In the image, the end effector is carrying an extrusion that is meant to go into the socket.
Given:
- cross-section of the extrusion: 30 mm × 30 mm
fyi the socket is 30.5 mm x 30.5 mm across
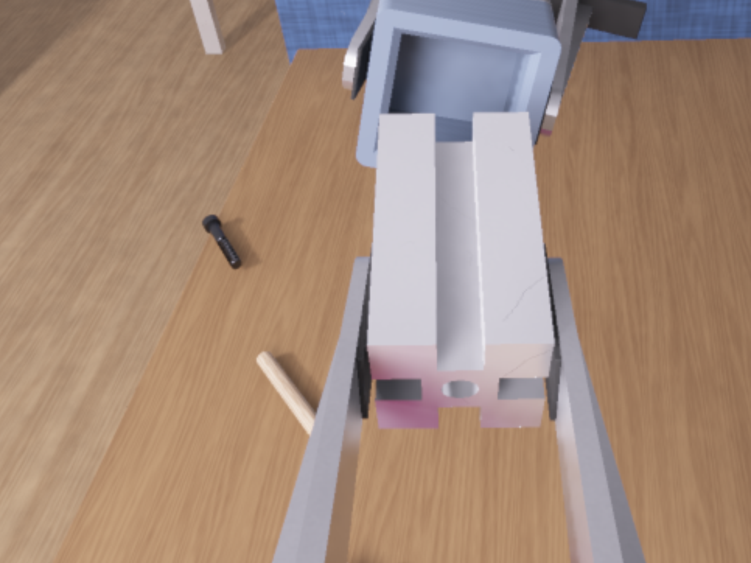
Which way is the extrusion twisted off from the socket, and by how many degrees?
Counterclockwise, 11°

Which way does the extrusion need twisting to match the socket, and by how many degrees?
Clockwise, 11°

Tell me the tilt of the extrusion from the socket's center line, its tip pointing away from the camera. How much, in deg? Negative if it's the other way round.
-15

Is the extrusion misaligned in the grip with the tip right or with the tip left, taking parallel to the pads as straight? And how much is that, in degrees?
Left, 1°

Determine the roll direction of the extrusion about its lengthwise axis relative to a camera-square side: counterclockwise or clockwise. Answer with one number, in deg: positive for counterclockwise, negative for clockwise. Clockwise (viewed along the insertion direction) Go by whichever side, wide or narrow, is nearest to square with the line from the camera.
-1

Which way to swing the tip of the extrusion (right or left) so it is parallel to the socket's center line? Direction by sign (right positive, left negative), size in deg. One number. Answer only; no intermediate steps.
2

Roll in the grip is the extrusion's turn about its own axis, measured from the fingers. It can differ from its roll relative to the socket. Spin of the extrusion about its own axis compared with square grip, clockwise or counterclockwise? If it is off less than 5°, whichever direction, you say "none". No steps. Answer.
none

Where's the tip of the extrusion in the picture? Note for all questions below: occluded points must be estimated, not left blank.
(453, 163)

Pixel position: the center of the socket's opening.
(454, 104)

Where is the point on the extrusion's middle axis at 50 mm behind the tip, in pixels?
(459, 374)

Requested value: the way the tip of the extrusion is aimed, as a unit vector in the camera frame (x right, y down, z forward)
[0.00, -0.74, 0.67]

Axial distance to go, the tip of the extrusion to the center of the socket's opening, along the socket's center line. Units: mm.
25.8 mm

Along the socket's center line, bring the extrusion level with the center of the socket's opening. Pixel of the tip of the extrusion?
(454, 104)

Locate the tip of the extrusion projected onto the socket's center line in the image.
(453, 163)
